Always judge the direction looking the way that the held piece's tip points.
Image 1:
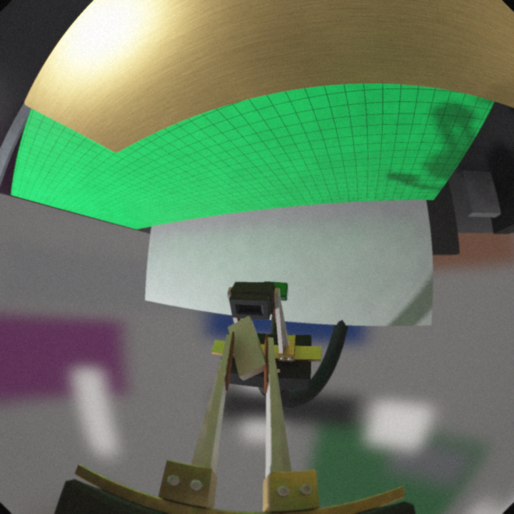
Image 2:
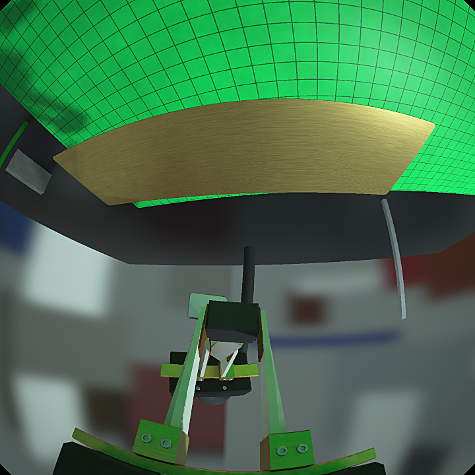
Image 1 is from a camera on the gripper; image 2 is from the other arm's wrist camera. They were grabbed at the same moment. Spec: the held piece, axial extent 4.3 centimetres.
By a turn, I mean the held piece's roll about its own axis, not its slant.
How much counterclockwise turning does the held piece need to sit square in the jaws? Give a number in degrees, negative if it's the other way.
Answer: -31
